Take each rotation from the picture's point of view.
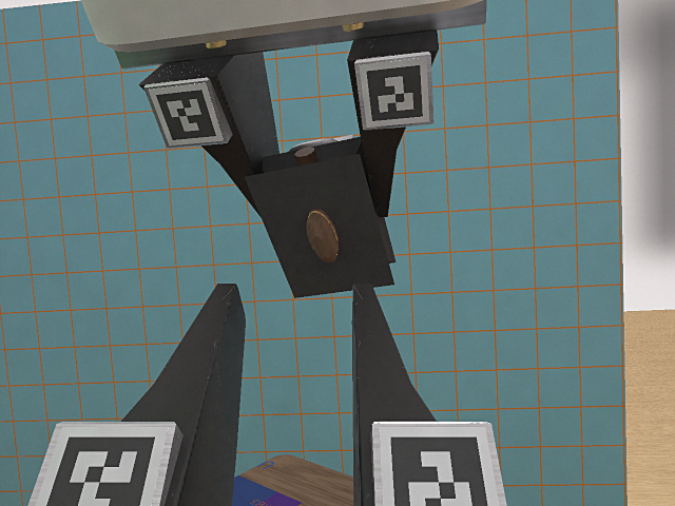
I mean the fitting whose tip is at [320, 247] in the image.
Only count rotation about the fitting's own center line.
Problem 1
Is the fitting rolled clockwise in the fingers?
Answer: No
